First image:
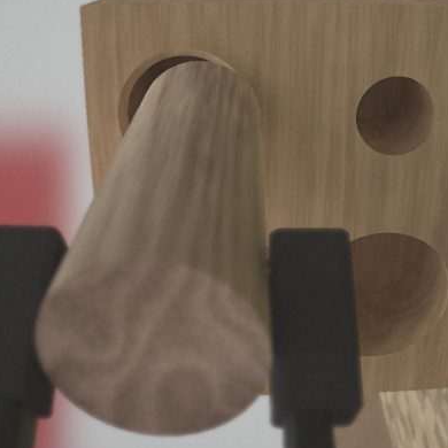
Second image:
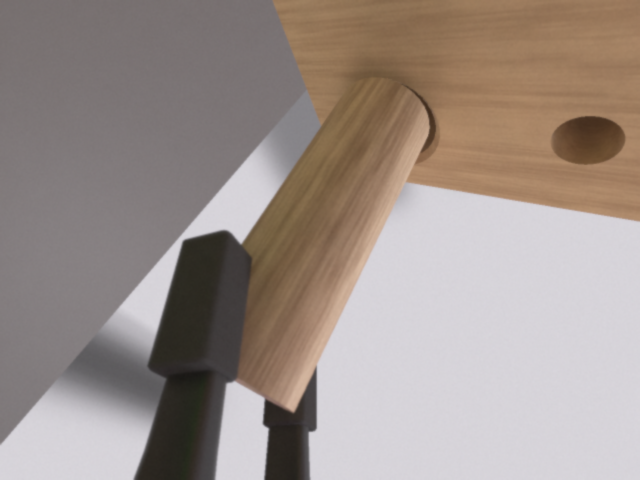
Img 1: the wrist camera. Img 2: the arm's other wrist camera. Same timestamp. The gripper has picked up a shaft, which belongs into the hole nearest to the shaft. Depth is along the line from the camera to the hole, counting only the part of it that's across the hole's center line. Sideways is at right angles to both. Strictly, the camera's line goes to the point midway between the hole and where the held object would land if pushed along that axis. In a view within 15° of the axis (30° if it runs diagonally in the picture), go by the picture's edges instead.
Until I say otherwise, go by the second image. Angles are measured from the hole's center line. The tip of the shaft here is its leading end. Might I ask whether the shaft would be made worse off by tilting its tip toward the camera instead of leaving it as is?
No

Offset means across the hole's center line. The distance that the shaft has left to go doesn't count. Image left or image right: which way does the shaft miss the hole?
Image left

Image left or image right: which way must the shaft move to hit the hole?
Image right

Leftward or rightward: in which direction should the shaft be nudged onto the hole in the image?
Rightward

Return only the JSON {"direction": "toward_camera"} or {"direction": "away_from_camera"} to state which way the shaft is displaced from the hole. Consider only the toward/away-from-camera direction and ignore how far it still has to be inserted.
{"direction": "toward_camera"}

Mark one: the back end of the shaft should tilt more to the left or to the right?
left
